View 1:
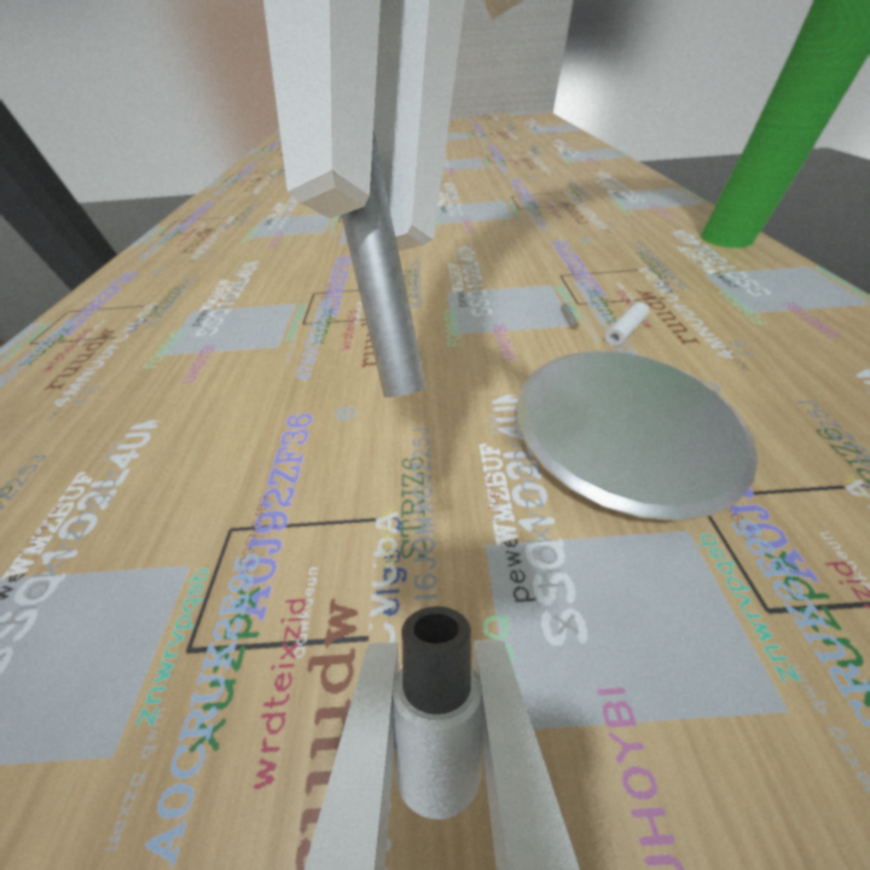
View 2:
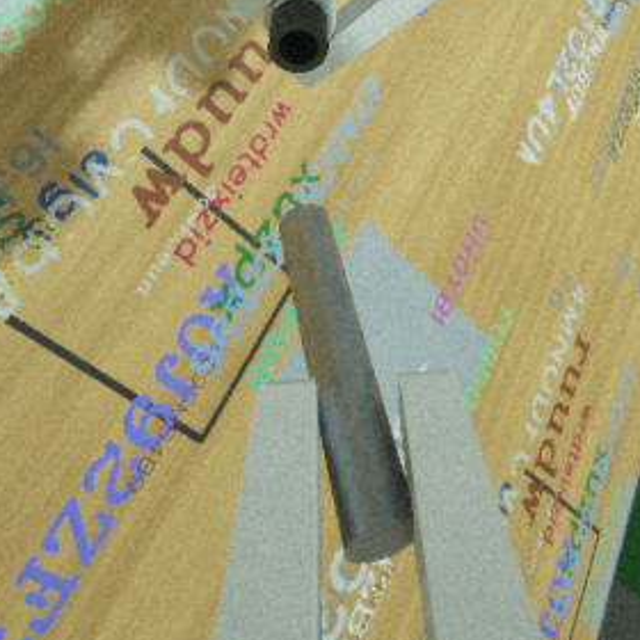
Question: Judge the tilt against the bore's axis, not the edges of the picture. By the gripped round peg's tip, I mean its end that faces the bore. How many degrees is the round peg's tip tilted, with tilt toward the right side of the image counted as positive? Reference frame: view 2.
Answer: -12.3°
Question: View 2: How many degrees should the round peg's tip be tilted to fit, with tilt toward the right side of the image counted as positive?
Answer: 12.3°
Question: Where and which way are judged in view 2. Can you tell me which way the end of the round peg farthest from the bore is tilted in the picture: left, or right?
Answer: Right
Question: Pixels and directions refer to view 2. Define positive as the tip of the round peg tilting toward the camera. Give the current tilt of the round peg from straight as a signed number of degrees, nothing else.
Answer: 3.7
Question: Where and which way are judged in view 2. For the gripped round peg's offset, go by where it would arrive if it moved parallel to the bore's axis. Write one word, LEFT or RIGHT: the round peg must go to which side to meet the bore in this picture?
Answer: LEFT
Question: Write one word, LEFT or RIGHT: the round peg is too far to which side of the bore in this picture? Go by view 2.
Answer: RIGHT
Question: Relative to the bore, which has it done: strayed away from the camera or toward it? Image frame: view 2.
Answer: away
